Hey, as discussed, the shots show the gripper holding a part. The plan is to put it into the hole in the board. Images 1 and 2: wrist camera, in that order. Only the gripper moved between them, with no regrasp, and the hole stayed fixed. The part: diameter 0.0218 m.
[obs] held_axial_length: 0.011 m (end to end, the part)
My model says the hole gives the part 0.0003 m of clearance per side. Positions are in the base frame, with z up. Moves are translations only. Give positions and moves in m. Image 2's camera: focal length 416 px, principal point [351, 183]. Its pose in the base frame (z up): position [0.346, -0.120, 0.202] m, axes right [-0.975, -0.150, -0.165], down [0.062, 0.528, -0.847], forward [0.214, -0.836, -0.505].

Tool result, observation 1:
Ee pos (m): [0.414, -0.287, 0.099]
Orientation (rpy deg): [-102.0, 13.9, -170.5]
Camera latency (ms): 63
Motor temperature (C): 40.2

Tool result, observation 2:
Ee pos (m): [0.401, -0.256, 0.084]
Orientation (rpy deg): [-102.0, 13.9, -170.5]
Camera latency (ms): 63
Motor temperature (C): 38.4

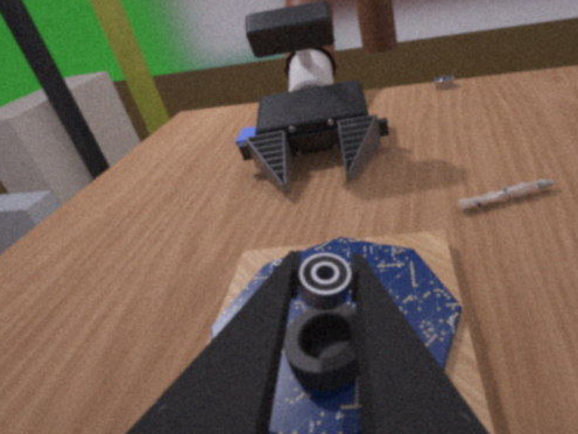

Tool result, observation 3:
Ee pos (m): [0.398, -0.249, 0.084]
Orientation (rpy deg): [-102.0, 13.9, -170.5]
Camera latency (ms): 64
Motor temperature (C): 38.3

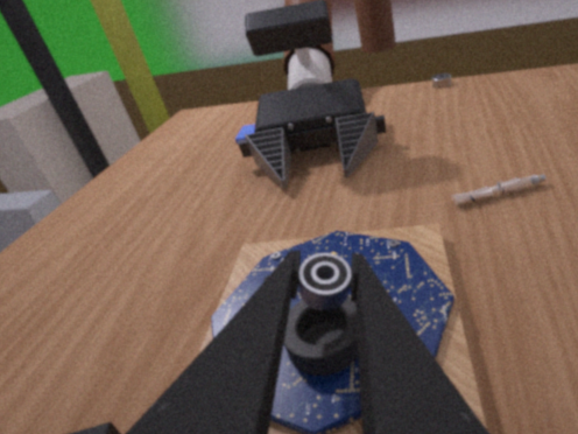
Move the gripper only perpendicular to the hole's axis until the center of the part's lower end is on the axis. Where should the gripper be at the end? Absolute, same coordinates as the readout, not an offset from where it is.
[0.401, -0.244, 0.084]
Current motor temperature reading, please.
38.3 C
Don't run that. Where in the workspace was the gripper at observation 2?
[0.401, -0.256, 0.084]
